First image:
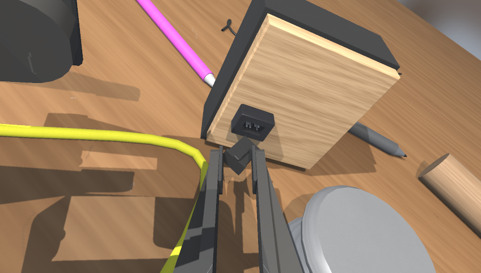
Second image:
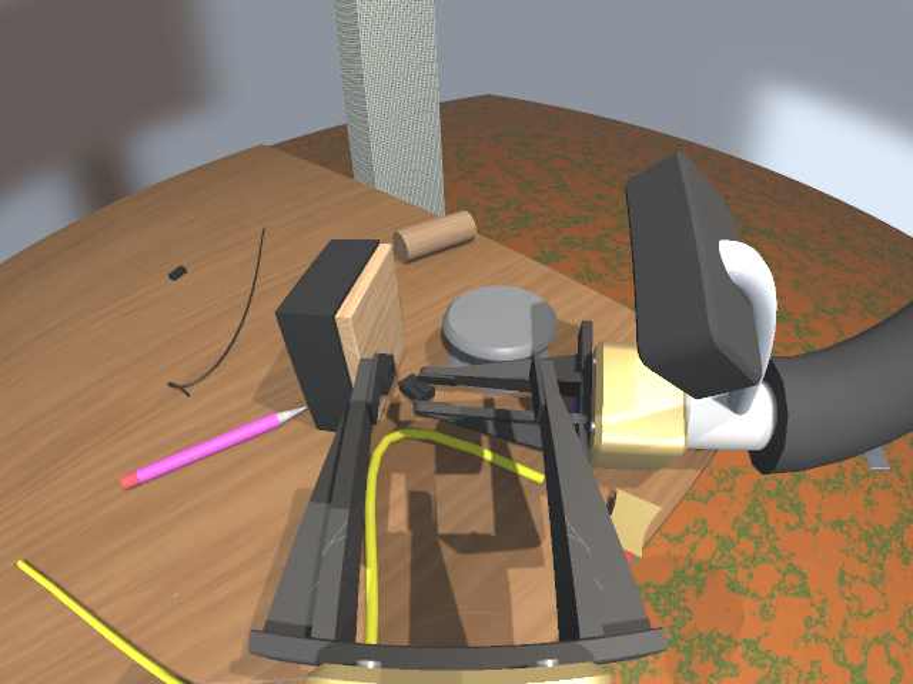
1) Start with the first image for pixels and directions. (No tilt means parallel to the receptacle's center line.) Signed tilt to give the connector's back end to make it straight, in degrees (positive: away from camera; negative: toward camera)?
+18°
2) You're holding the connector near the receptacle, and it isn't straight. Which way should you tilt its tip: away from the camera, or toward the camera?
toward
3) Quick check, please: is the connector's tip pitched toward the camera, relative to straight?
No
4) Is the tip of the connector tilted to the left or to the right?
The tip is tilted to the right.
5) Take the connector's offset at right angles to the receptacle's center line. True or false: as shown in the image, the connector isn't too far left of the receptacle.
False
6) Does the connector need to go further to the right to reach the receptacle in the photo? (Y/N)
Y
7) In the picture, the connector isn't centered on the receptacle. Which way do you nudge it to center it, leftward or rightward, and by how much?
Rightward, 1.8 mm
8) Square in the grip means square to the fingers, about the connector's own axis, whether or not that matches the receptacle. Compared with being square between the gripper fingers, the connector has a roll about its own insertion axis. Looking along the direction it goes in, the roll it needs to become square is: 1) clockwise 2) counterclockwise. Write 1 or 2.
2
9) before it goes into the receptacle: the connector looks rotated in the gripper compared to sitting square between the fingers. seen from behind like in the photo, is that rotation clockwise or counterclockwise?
clockwise
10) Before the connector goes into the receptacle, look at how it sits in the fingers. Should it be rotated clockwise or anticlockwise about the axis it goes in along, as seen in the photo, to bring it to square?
It should be rotated anticlockwise.
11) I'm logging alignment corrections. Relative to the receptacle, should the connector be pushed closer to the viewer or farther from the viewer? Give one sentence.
It should be pushed closer to the viewer.
